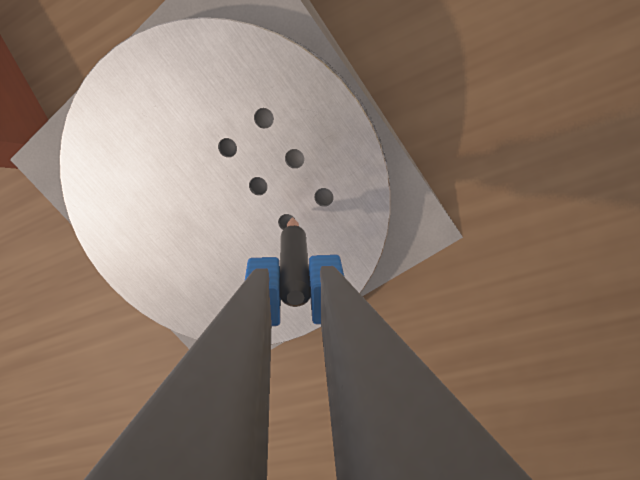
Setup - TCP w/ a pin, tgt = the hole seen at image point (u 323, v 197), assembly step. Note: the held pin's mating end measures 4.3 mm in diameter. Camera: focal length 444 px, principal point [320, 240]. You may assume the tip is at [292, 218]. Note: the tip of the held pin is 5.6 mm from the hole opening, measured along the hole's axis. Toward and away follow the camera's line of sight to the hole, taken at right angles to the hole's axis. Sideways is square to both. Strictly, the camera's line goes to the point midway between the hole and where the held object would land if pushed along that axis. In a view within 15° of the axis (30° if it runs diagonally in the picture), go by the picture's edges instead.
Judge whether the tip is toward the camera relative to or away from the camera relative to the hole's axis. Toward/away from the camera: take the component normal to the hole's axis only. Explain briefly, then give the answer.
Tip at [292, 218], hole at [323, 197]
Gap along the axis ≈ 5.6 mm
Pushed straight in, it lands at [295, 213]
Its miss has a component of 26.6 px away from the camera
Scale that way ≈ 2.49 px/mm
Offset = 26.6 / 2.49 = 10.7 mm
=> away
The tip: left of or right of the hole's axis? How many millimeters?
left, 7.1 mm
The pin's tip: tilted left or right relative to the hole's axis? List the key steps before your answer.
Tip at [292, 218]
50 mm back along its center line: [295, 293]
If it were straight, that would be at [258, 279]
The difference has a component of 38.7 px right
At about 3.71 px/mm, that's 38.7 / 3.71 = 10.4 mm
Its back end leans asin(10.4 / 50) = 12° that way, so its tip points left
=> left
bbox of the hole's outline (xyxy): [314, 187, 333, 206]
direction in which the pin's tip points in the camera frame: [-0.07, -0.45, 0.89]
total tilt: 12°
